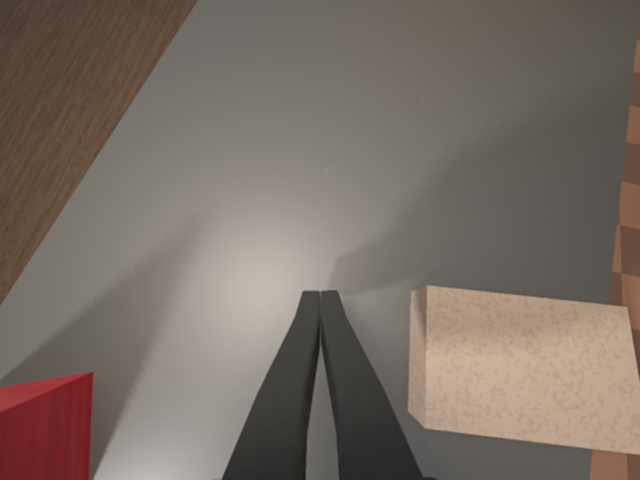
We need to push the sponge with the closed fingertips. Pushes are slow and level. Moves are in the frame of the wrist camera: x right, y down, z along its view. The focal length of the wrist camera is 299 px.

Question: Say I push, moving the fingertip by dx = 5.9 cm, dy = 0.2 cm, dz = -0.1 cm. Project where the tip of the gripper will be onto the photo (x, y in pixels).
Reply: [443, 308]

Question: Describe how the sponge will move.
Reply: It slides, and turns clockwise by about 5° (seen from above).
